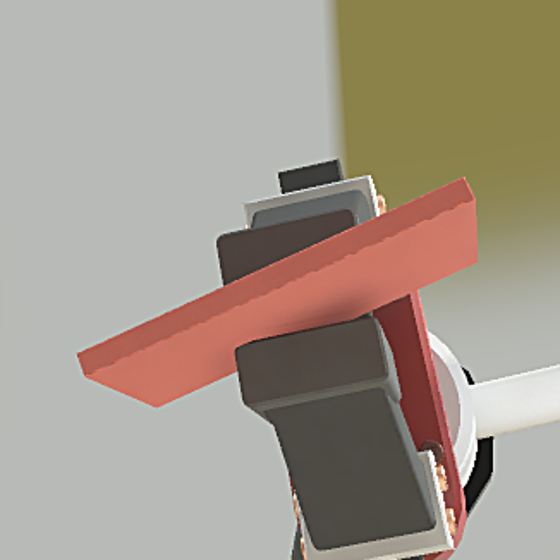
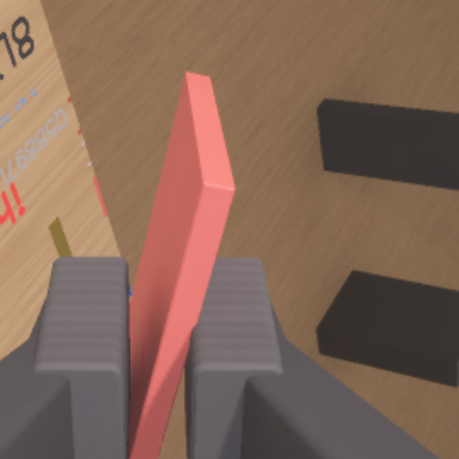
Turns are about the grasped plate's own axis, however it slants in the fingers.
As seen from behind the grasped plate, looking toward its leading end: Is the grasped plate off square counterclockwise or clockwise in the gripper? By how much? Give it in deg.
Clockwise, 13°
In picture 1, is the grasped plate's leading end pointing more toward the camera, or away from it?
Toward
